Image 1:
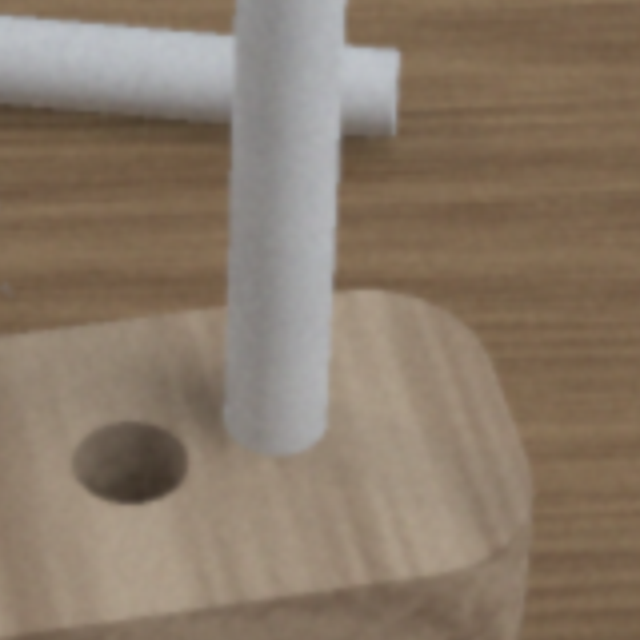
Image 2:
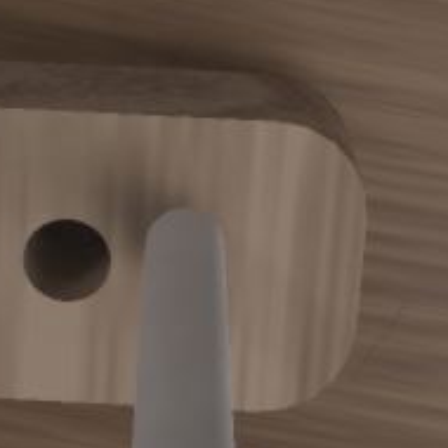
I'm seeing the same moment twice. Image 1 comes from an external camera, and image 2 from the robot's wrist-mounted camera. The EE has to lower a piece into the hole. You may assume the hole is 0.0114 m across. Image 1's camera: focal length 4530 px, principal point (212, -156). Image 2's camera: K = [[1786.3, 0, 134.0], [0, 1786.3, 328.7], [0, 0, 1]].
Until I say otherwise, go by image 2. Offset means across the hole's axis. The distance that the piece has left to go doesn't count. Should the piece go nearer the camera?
No
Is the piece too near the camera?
Yes
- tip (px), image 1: (275, 419)
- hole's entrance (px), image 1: (130, 462)
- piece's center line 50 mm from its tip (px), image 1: (289, 29)
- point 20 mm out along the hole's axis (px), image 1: (131, 313)
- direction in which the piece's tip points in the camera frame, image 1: [-0.02, 0.79, 0.61]
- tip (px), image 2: (185, 244)
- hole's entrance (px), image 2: (66, 260)
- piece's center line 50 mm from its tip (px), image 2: (183, 411)
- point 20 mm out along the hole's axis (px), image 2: (56, 319)
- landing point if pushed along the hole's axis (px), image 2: (185, 244)
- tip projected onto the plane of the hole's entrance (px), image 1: (275, 420)
